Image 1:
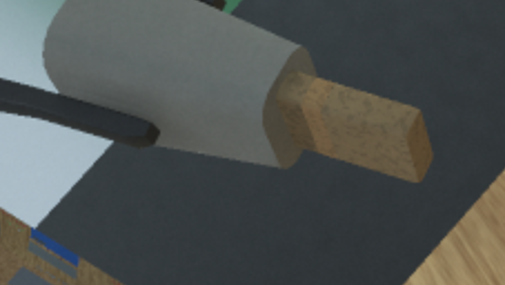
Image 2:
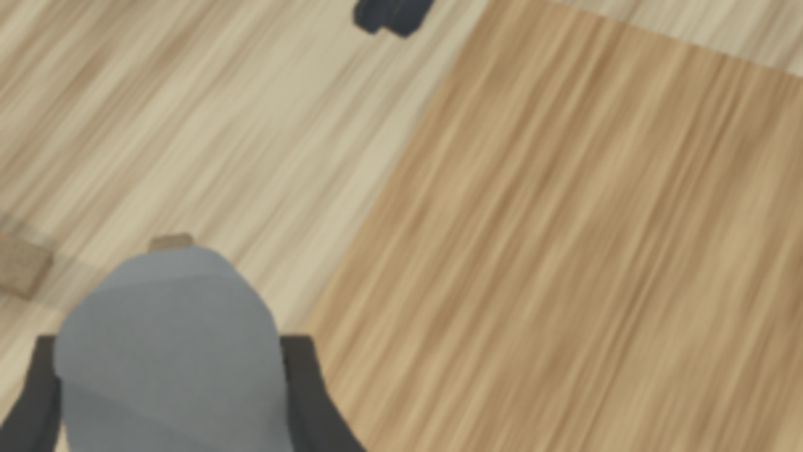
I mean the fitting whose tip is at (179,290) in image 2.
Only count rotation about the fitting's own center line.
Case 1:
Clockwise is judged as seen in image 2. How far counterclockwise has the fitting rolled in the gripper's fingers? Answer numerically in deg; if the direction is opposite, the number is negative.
9
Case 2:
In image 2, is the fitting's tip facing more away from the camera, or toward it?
away
